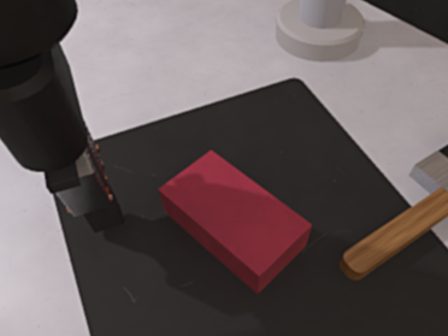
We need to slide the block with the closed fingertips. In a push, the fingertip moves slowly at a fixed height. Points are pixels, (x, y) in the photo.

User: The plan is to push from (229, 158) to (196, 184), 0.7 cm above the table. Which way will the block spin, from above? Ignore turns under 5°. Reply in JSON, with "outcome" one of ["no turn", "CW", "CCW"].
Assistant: {"outcome": "CCW"}

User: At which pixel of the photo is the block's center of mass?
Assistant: (233, 218)

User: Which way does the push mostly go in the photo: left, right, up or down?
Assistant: left
